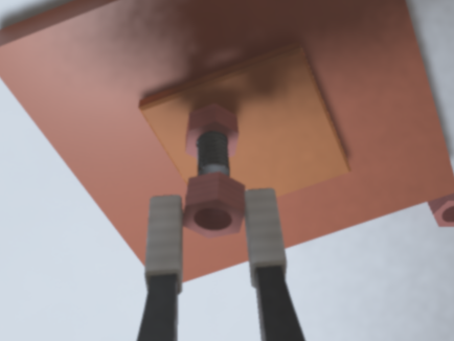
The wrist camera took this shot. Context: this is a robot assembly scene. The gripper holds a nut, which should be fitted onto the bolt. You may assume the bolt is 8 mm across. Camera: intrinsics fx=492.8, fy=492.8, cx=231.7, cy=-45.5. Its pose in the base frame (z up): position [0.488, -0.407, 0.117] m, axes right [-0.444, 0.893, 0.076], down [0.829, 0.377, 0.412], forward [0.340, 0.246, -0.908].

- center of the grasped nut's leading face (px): (215, 190)
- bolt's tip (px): (214, 177)
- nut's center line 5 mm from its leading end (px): (213, 211)
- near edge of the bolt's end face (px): (213, 165)
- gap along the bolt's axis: 4.4 mm
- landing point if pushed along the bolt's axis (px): (214, 174)

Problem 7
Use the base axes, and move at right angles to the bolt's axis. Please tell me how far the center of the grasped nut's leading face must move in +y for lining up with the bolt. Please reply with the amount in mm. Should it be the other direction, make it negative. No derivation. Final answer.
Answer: 0.3

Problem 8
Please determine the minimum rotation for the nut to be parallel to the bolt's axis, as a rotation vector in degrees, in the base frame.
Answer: [-3, -9, 0]

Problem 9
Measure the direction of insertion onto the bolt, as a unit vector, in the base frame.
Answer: [0.00, 0.00, -1.00]

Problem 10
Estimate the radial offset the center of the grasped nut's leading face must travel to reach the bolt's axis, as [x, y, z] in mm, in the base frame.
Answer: [0.8, 0.3, 0.0]

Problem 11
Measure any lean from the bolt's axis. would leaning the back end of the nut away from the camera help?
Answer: no

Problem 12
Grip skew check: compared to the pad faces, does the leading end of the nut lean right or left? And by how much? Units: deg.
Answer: right, 7 degrees

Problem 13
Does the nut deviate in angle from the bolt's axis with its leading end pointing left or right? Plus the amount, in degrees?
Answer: right, 7 degrees
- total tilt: 9 degrees
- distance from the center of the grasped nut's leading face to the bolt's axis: 0.9 mm
